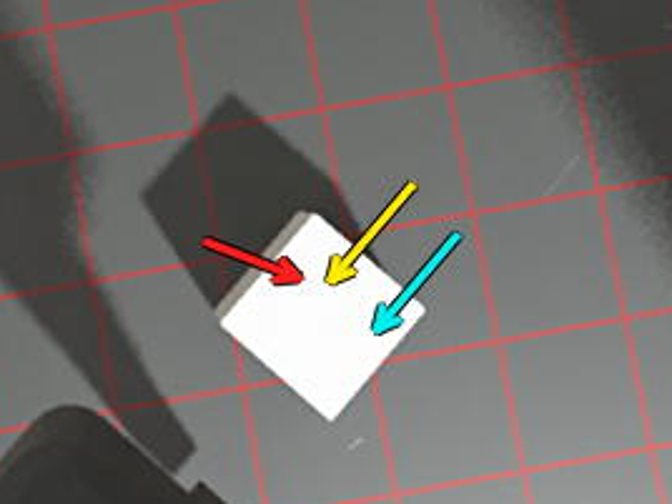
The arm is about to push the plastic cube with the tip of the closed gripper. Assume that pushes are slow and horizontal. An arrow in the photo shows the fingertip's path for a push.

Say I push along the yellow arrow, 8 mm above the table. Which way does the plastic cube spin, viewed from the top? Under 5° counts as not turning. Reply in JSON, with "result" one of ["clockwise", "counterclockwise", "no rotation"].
{"result": "no rotation"}
